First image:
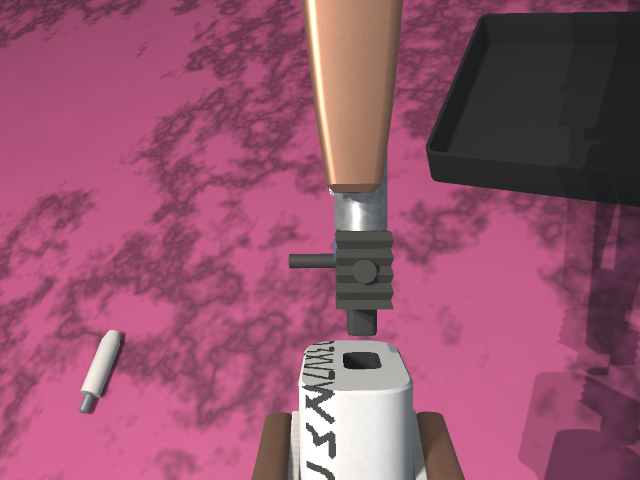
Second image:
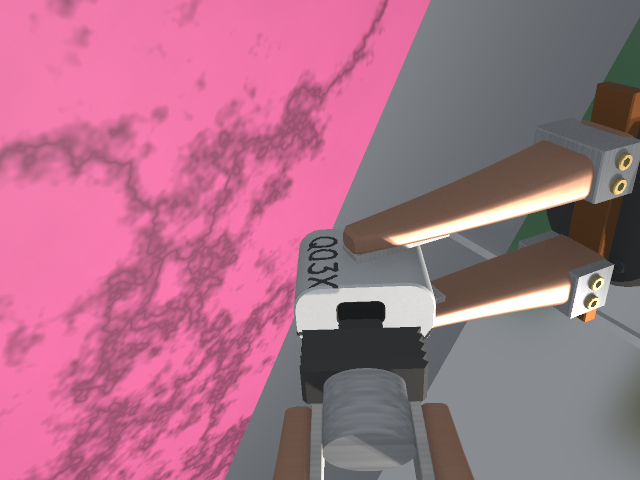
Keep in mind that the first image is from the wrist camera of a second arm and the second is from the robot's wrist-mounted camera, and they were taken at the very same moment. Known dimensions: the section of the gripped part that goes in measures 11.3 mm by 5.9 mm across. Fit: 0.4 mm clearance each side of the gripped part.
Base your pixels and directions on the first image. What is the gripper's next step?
It's lined up and straight, so push it straight in.

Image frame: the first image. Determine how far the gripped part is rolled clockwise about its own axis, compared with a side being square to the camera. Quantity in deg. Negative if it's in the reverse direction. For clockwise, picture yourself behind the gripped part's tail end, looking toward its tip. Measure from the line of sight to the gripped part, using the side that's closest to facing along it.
-3

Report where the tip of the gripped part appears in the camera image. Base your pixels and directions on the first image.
[361, 330]

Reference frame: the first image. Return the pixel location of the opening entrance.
[361, 360]

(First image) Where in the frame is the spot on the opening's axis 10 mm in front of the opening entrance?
[360, 312]

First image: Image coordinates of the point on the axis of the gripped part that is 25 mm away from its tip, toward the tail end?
[360, 209]

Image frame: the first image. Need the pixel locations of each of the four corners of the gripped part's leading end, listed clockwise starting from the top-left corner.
[346, 324], [372, 324], [376, 335], [348, 335]

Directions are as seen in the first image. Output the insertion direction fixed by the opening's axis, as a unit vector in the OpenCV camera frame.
[0.02, 1.00, 0.06]

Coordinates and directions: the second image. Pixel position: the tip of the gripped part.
[360, 328]

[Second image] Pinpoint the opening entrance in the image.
[360, 313]

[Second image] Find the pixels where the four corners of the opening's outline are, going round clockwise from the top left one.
[337, 303], [383, 302], [383, 322], [338, 324]

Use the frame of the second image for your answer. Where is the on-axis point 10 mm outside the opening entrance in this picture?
[362, 337]

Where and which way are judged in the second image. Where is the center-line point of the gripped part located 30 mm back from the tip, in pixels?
[366, 417]

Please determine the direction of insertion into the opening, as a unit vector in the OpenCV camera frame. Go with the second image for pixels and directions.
[0.02, -0.49, 0.87]

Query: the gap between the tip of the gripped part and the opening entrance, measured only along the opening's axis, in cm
0.62 cm

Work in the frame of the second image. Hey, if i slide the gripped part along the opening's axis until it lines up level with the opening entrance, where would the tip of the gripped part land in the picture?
[359, 313]

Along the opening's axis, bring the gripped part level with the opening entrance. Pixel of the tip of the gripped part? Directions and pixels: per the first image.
[361, 359]

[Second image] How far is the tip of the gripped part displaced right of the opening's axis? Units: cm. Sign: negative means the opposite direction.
-0.04
